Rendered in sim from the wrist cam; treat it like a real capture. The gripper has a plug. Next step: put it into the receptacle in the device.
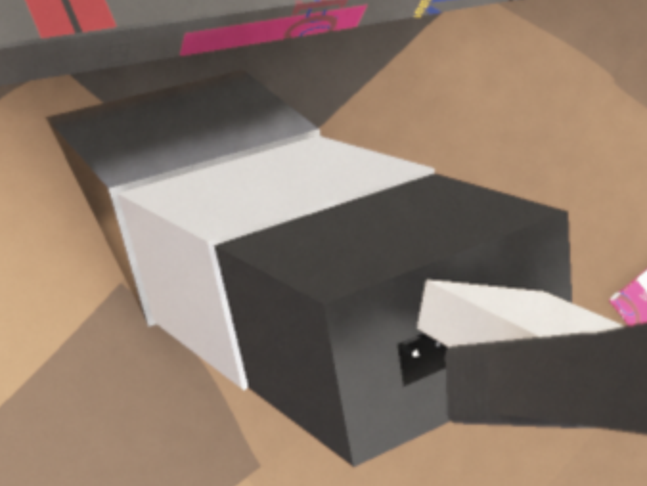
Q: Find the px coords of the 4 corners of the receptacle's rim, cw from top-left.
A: (396, 343), (505, 298), (509, 340), (403, 387)
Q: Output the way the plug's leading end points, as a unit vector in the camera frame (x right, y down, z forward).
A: [-0.46, -0.34, 0.82]
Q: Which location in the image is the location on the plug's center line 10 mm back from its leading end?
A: (520, 328)
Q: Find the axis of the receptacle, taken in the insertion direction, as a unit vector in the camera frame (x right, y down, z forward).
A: [-0.57, -0.35, 0.74]
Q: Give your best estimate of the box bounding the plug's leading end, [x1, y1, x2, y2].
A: [416, 279, 543, 336]
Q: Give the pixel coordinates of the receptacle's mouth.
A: (455, 341)
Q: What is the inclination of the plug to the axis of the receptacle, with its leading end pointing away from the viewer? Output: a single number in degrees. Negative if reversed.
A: 8
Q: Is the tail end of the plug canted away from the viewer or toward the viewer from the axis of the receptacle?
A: Toward
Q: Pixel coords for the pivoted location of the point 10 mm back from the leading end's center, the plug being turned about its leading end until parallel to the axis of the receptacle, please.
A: (528, 329)
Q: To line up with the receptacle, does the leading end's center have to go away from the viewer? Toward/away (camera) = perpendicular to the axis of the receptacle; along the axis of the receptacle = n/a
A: Yes
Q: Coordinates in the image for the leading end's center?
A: (481, 309)
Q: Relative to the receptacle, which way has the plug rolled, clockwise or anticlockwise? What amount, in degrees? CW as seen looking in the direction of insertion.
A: 22° clockwise
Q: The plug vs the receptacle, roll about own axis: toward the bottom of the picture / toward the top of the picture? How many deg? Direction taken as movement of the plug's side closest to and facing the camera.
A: 22° up
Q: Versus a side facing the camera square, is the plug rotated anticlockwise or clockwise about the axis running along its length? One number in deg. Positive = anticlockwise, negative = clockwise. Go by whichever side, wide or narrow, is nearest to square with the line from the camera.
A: 18
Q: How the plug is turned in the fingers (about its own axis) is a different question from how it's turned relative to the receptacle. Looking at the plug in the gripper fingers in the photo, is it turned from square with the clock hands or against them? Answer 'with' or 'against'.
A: with
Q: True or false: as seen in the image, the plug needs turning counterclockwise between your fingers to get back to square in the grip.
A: True
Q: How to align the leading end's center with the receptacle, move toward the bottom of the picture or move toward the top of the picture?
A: Down
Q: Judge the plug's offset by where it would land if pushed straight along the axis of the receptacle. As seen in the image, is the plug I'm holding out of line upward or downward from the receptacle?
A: upward
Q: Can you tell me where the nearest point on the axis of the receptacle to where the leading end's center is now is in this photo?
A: (483, 355)
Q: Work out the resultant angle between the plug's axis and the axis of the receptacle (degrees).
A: 8
